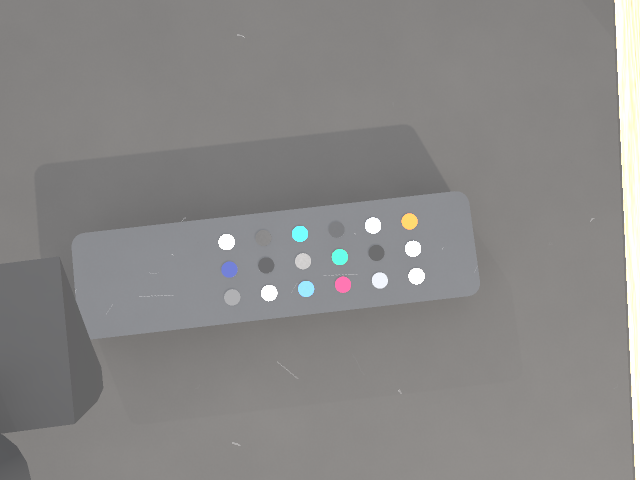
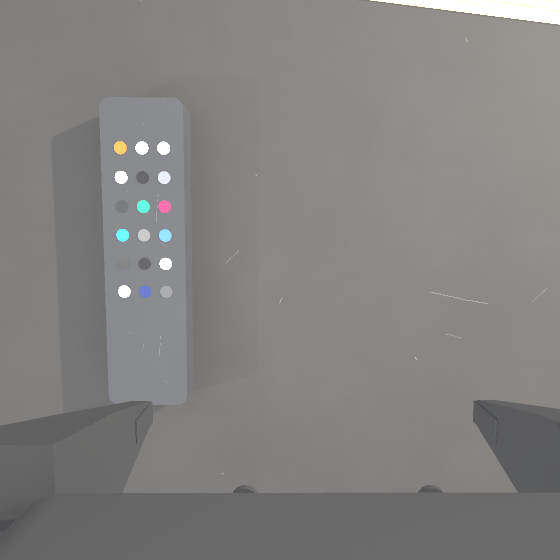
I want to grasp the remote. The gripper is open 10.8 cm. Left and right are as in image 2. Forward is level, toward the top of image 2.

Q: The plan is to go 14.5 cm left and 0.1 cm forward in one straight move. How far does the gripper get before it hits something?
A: All the way
